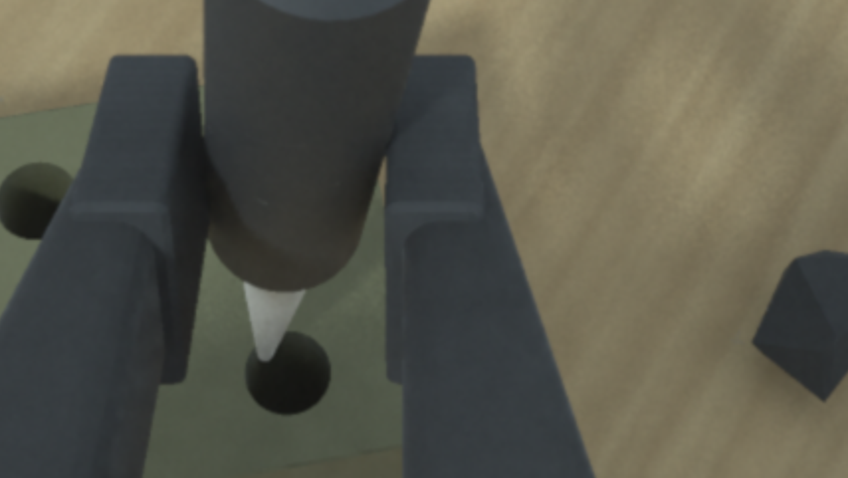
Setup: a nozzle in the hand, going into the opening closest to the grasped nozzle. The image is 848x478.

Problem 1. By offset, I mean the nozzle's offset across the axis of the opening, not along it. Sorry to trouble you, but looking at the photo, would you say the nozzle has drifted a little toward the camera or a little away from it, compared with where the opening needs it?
away
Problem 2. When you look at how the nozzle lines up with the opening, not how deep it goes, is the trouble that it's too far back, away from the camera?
Yes
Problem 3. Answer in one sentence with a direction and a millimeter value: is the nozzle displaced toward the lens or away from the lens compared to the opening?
It is displaced 3 mm away from the lens.
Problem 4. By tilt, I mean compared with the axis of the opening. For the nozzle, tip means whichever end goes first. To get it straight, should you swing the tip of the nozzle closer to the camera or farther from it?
closer
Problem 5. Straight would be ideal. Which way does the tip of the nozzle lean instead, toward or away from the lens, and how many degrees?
Away from the lens, 3.5°
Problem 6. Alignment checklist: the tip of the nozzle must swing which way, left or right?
right
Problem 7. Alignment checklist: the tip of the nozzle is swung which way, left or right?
left
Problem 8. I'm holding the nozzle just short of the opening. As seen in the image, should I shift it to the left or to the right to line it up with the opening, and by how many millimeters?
To the right, 2 mm
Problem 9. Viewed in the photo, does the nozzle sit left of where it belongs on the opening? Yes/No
Yes
